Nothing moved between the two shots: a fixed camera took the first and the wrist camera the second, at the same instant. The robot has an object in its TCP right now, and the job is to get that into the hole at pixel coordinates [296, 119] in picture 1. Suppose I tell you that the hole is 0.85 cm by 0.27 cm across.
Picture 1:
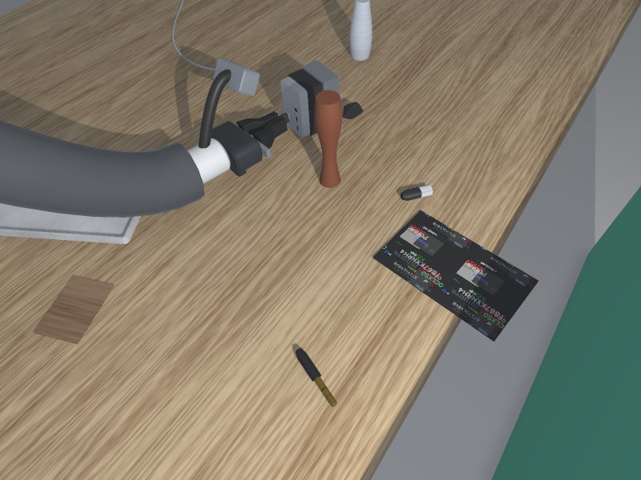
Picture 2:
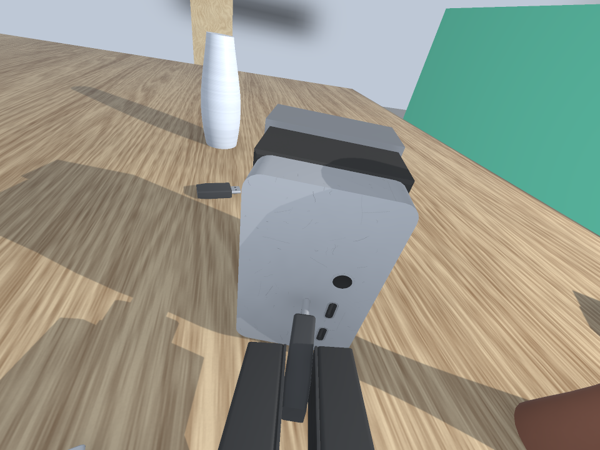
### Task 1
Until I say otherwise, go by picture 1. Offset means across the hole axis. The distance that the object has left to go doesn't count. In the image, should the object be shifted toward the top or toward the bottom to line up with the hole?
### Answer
Toward the bottom

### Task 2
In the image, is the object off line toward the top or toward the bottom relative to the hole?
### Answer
Toward the top

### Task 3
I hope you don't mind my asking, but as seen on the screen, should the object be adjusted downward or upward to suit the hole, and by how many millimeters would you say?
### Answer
Downward, 8 mm

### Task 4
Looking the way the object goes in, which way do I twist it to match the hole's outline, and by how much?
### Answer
Clockwise, 5.3°

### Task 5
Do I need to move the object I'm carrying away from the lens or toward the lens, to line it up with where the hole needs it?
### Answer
I need to move it toward the lens.
